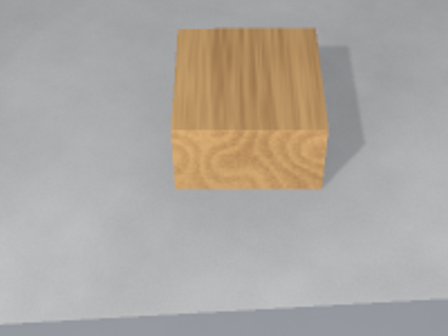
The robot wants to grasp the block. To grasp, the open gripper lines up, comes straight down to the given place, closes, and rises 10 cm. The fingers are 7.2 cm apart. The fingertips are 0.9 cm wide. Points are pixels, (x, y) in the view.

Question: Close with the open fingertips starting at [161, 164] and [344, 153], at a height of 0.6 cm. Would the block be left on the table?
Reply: No.
